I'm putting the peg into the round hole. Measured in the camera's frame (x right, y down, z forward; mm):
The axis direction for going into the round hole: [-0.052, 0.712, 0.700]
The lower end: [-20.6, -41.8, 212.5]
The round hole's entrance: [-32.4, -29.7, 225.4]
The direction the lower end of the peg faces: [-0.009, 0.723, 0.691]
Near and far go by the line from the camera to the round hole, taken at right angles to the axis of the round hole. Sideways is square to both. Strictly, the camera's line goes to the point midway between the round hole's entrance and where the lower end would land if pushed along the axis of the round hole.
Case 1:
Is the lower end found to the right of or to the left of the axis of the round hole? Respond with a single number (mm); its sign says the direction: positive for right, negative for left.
+11
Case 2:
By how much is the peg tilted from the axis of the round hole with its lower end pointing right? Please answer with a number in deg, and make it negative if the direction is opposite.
+2
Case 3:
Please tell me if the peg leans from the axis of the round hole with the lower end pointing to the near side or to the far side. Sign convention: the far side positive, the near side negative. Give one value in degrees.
-1
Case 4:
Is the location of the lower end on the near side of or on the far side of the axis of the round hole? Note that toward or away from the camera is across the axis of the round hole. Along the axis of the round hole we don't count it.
near side
